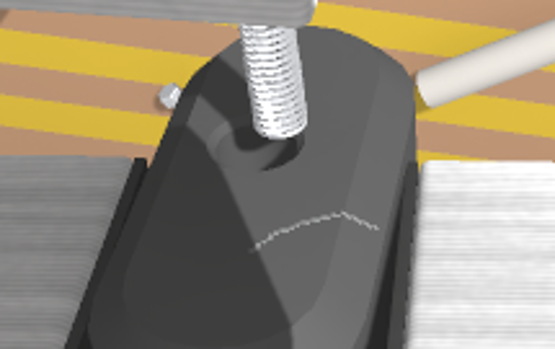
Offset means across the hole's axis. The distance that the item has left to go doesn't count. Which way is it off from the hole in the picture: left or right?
Right

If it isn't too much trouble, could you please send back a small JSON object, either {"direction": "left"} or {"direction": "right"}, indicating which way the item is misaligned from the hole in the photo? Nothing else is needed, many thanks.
{"direction": "right"}
